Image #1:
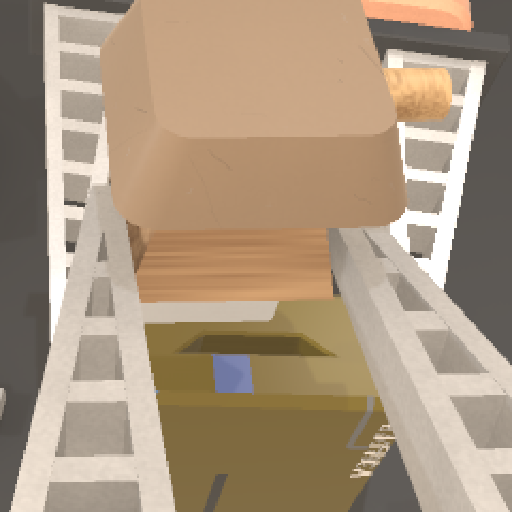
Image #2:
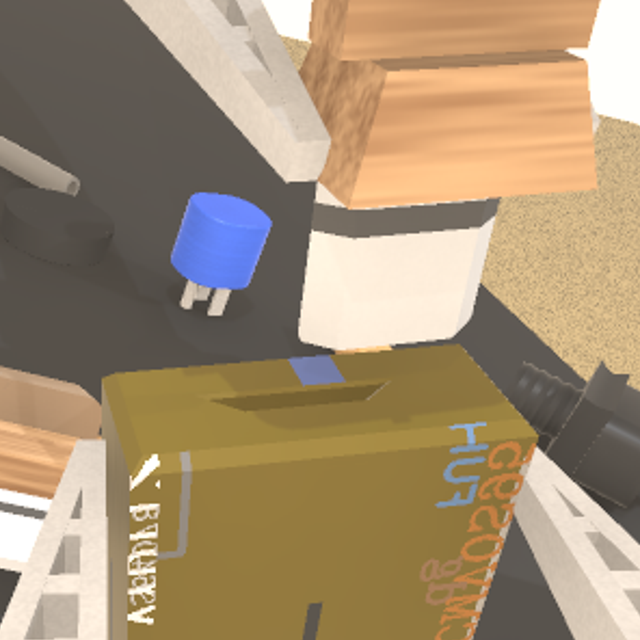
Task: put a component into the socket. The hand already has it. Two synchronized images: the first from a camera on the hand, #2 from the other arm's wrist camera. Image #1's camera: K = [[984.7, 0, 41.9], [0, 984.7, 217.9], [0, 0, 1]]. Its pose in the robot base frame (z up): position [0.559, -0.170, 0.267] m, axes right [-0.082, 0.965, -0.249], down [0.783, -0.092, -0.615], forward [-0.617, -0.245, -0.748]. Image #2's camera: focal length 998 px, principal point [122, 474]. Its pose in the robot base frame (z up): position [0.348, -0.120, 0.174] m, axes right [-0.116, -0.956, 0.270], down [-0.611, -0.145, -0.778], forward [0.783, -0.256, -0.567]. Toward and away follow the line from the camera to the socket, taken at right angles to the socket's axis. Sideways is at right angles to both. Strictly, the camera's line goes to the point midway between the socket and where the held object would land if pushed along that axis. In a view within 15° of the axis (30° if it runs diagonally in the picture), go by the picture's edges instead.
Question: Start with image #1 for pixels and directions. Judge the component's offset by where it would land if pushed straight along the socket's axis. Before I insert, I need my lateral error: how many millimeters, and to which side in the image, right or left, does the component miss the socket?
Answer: 11.2 mm, left
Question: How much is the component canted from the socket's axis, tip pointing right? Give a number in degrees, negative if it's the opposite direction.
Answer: 0
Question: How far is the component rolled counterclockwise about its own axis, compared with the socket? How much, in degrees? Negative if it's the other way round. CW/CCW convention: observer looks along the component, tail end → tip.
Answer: 3
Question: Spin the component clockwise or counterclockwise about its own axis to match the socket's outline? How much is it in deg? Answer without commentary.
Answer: 3° clockwise
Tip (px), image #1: [195, 313]
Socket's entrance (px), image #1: [253, 343]
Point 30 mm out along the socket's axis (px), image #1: [287, 245]
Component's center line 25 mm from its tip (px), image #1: [216, 229]
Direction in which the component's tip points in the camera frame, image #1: [-0.01, 0.60, 0.80]
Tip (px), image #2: [390, 338]
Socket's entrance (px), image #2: [301, 395]
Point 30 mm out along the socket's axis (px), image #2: [330, 194]
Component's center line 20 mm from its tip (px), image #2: [416, 199]
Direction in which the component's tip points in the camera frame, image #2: [-0.01, 0.80, 0.60]
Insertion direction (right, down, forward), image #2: [-0.01, 0.79, 0.61]
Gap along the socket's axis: 8.6 mm
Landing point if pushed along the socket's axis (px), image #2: [379, 390]
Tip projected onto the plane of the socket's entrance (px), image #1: [189, 339]
